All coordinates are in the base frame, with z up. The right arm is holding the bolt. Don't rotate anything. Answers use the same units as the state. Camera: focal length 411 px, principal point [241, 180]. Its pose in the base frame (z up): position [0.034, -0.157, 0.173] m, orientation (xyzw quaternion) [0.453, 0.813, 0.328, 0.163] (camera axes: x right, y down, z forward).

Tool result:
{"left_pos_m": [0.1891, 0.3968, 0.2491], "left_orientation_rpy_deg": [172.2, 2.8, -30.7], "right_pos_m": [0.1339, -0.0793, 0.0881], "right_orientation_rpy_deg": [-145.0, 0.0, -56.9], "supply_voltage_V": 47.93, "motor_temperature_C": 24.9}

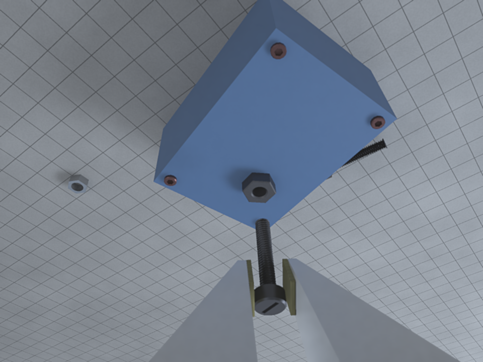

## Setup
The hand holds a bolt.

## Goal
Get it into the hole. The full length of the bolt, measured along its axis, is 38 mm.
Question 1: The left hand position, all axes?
[0.1891, 0.3968, 0.2491]
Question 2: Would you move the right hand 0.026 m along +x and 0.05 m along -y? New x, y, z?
[0.1599, -0.1293, 0.0881]
